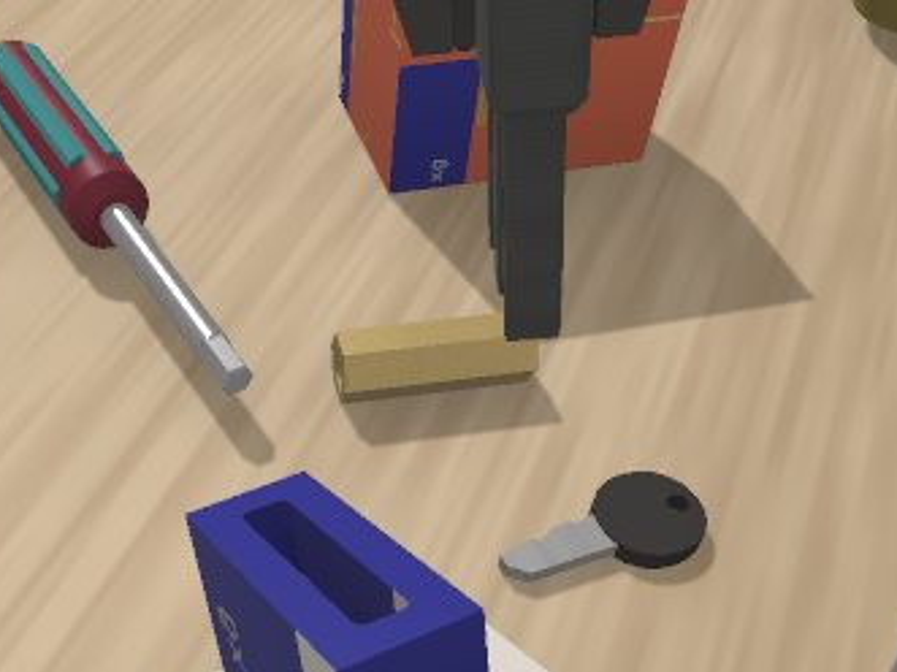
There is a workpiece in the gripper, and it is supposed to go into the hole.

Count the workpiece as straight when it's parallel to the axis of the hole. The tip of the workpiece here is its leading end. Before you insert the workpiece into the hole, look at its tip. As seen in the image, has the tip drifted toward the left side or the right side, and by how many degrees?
The left side, 2 degrees

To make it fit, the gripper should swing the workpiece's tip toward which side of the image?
Right

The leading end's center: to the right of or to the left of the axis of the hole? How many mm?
right, 24.1 mm

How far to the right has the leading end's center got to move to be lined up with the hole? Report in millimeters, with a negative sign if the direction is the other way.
-24.1

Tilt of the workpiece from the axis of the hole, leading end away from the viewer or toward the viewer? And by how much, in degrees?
away, 5°

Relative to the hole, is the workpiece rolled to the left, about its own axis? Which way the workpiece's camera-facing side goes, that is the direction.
yes

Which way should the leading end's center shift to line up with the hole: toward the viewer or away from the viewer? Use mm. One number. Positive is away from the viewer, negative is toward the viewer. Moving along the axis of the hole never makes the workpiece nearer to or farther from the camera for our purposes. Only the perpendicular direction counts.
-13.3
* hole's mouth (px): (317, 556)
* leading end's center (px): (521, 284)
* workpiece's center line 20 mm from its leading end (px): (522, 71)
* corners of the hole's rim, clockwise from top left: (239, 515), (284, 498), (412, 605), (358, 627)
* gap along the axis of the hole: 21.4 mm
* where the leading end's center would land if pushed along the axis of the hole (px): (530, 472)
